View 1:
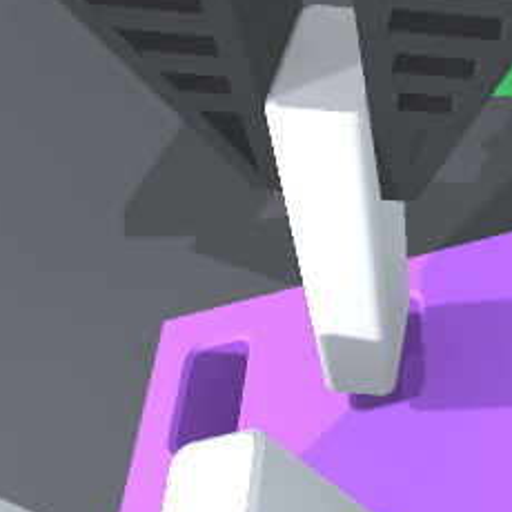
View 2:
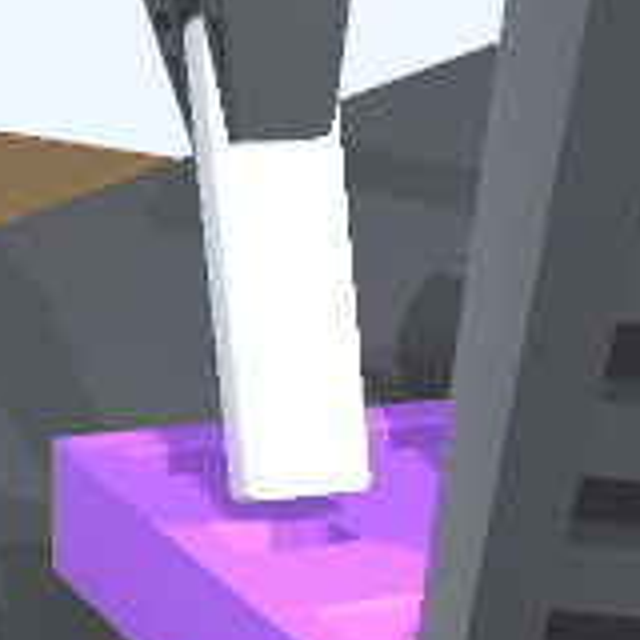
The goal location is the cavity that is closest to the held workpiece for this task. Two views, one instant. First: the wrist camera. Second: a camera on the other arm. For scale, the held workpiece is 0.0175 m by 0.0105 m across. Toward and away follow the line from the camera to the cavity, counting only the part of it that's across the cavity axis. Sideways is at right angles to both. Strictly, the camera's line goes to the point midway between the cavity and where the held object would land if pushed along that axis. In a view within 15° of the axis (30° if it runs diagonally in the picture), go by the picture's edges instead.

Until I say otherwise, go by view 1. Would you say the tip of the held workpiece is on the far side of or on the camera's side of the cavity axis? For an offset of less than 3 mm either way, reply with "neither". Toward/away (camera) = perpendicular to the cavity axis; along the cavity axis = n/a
neither

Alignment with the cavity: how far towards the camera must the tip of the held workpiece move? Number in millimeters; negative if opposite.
-0.6

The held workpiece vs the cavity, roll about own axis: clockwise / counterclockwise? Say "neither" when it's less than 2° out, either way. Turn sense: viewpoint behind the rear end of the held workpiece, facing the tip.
Clockwise

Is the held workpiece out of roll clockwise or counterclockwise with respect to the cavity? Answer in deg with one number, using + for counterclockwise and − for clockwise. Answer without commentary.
-9

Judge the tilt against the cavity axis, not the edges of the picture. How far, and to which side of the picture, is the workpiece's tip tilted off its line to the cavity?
16° to the left

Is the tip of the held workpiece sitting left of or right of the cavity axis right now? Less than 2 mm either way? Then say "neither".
neither

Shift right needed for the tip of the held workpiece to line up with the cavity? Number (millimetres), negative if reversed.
+1.4

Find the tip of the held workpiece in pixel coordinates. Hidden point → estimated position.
[369, 342]

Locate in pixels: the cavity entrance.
[387, 348]

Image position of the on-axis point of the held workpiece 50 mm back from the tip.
[341, 126]

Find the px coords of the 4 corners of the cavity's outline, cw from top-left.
[358, 307], [419, 291], [420, 394], [352, 409]

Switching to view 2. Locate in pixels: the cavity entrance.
[287, 530]

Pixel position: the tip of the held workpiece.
[301, 495]

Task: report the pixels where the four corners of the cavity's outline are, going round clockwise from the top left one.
[209, 524], [326, 509], [365, 537], [246, 553]

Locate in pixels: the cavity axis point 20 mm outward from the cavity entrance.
[296, 386]

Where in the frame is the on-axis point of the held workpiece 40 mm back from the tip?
[271, 185]

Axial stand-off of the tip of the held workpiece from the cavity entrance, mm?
5.1 mm

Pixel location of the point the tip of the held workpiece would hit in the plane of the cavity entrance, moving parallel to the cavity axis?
[298, 531]

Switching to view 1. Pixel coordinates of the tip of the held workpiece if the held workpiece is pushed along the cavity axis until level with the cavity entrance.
[382, 357]

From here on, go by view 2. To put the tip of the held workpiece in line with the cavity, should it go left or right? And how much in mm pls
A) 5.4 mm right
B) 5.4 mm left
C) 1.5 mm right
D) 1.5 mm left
D
